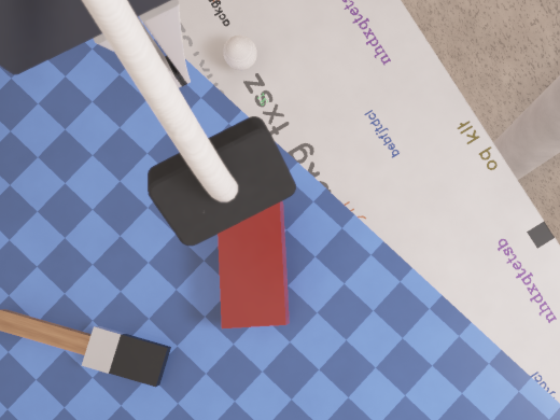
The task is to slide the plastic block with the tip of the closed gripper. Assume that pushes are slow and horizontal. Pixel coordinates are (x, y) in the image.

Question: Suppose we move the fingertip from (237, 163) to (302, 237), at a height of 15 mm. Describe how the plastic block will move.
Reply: It slides, and turns clockwise by about 35° (seen from above).
